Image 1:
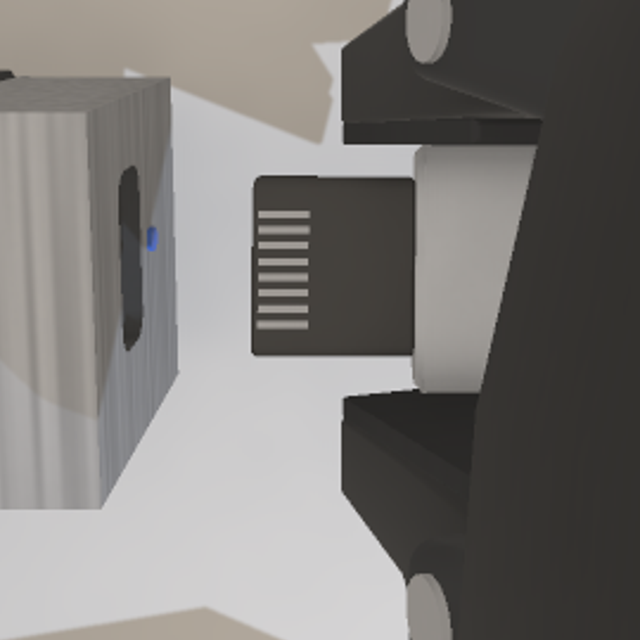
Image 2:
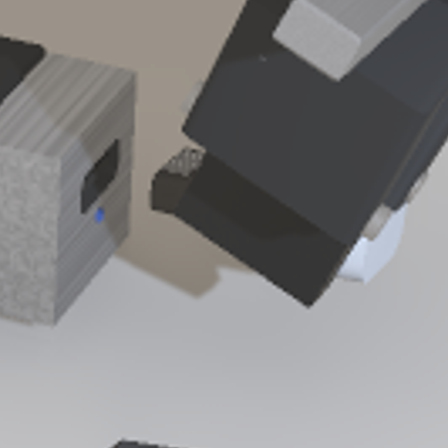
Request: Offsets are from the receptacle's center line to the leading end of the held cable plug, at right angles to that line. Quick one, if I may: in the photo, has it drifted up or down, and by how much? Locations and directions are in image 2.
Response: Up, 1.8 mm

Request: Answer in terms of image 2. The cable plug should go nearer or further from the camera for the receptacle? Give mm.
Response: Further, 1.0 mm.
